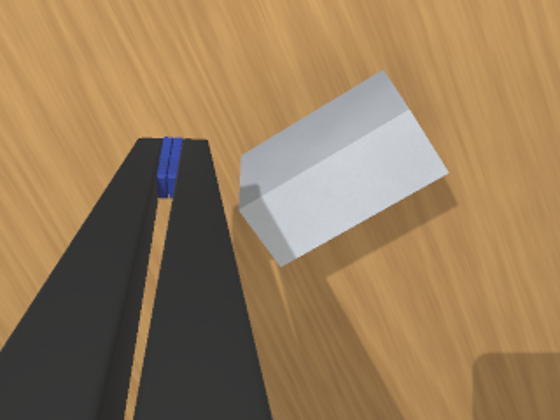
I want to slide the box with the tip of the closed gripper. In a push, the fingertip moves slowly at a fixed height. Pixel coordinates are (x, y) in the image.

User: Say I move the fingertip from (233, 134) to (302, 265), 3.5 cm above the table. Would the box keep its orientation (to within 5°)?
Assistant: No
